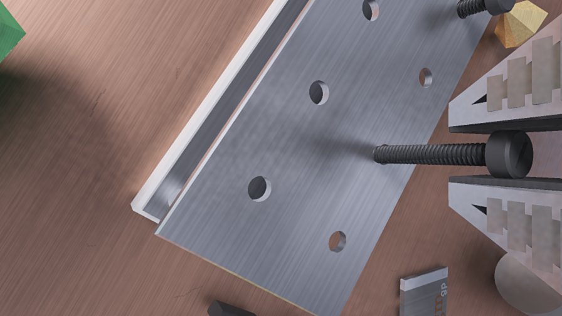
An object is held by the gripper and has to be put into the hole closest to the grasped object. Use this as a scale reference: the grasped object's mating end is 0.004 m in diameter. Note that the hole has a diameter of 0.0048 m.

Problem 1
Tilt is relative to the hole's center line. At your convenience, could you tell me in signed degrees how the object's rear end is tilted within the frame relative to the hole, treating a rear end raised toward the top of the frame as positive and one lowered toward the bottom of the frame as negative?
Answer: +4.1°
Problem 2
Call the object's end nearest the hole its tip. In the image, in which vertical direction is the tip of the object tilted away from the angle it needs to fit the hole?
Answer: Down
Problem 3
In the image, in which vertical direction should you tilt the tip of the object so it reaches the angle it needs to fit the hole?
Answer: Up
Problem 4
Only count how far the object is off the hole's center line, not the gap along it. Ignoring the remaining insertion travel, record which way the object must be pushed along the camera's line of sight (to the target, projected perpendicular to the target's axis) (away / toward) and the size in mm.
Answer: Away, 2.2 mm
